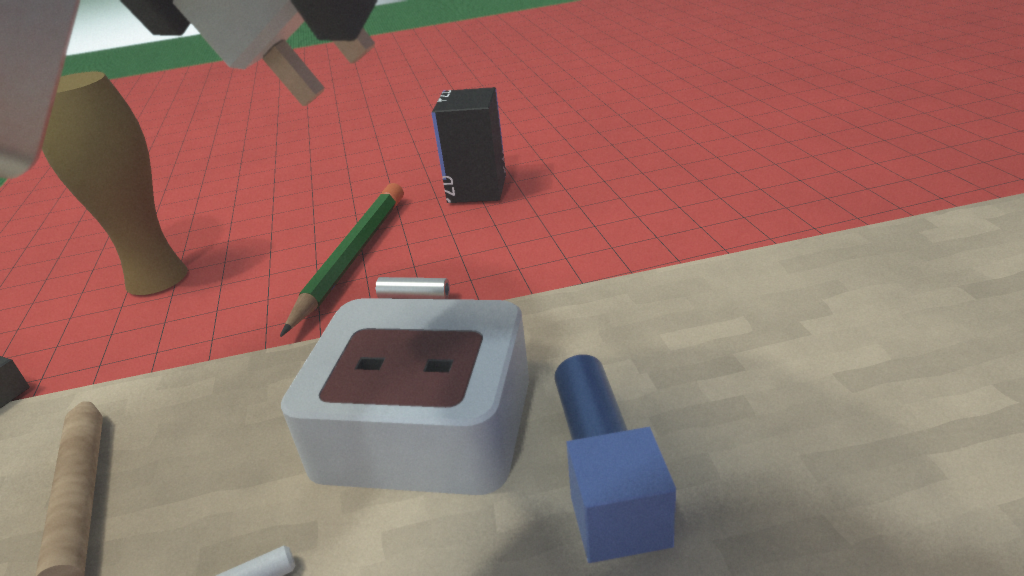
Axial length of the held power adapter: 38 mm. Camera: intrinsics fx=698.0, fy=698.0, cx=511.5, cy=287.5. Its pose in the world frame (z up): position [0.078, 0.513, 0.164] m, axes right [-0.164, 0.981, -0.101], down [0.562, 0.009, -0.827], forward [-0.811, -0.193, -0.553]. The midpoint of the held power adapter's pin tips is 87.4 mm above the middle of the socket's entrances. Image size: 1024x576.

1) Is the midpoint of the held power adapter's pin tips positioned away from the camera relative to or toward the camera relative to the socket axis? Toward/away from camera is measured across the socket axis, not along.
Away
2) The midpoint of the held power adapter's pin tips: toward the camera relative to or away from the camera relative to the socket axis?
Away
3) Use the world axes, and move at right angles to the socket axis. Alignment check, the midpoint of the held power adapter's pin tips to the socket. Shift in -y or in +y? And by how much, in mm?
0.0 mm
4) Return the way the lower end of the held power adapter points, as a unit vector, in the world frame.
[0.04, 0.53, -0.85]
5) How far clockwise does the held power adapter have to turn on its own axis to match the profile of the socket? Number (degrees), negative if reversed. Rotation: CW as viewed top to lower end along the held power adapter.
-16
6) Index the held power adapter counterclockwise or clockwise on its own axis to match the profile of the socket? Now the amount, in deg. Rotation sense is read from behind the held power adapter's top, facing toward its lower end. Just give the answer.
Counterclockwise, 16°
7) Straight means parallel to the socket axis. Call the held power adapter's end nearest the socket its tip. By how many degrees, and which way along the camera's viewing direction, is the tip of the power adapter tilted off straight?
17° toward the camera
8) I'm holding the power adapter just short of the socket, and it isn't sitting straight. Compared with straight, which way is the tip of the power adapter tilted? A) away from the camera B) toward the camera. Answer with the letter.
B
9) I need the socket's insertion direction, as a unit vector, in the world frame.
[0.00, 0.00, -1.00]
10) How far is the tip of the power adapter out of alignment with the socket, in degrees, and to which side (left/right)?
27 degrees, right
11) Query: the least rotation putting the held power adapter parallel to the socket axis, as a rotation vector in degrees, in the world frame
[-32, 3, 0]
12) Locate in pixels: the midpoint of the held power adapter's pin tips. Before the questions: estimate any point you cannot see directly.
(338, 77)
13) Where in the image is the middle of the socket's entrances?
(403, 364)
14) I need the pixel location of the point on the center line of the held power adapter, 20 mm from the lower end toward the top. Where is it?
(279, 5)
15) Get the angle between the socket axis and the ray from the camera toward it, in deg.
52°
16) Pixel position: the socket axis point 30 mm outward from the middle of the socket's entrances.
(383, 283)
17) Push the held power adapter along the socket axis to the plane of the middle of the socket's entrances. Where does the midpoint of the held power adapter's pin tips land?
(406, 359)
